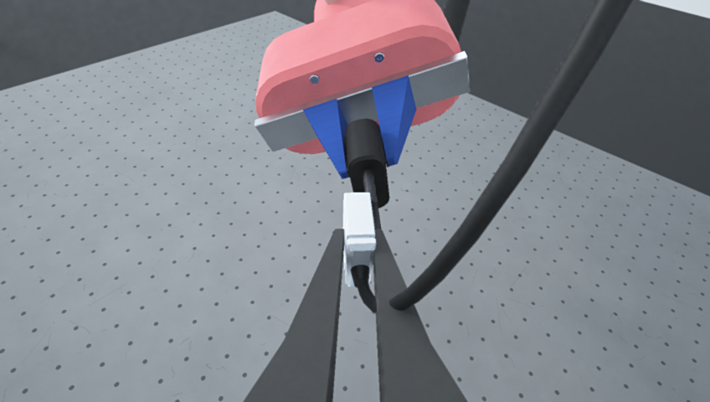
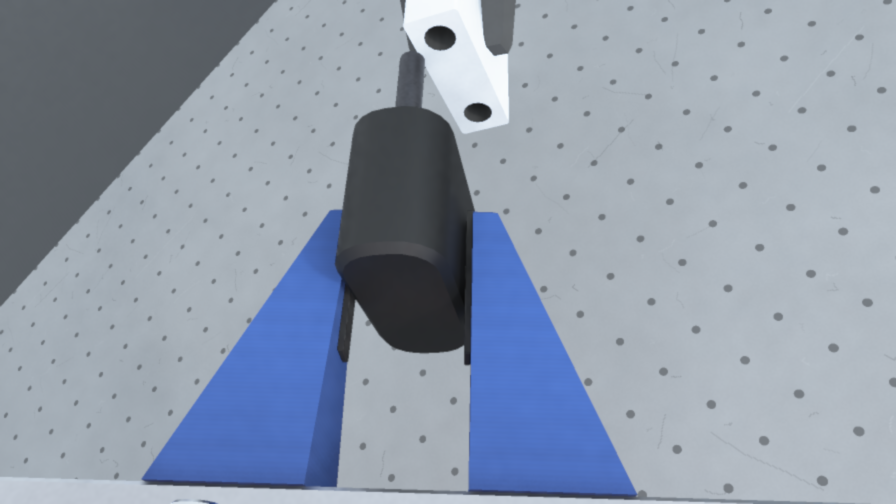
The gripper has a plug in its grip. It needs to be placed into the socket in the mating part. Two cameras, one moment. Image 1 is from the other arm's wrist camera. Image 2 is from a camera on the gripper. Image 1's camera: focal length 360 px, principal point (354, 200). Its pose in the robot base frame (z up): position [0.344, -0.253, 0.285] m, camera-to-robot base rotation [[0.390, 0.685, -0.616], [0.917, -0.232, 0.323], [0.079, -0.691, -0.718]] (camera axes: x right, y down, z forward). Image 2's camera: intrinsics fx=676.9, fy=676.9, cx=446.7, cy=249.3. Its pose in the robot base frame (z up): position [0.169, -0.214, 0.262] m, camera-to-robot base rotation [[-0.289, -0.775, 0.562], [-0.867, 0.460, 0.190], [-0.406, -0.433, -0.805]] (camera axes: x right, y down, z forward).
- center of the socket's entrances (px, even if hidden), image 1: (355, 216)
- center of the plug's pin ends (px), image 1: (374, 218)
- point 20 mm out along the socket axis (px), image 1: (352, 179)
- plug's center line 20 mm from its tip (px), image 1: (369, 182)
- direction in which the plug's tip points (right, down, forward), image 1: [0.07, 0.77, -0.64]
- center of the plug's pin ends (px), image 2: (424, 97)
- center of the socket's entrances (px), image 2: (460, 77)
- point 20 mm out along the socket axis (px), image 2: (457, 166)
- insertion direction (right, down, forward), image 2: [0.03, -0.85, 0.52]
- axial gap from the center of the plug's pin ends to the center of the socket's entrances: 0.2 mm
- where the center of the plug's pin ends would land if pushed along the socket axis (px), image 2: (424, 96)
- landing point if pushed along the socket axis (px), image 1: (374, 219)

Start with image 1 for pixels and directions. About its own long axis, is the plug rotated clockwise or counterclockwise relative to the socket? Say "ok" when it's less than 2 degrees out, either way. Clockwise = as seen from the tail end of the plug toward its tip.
clockwise

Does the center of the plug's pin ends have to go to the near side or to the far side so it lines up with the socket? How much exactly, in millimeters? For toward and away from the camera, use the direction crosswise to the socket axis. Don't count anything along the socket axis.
near side, 3.3 mm

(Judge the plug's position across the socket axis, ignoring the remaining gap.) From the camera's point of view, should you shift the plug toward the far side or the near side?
The near side

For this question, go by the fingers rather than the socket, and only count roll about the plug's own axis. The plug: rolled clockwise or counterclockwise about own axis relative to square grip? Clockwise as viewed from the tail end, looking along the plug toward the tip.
counterclockwise

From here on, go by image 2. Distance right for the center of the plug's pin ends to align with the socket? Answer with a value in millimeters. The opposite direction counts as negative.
6.3

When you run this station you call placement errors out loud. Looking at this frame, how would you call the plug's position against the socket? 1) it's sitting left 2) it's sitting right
1
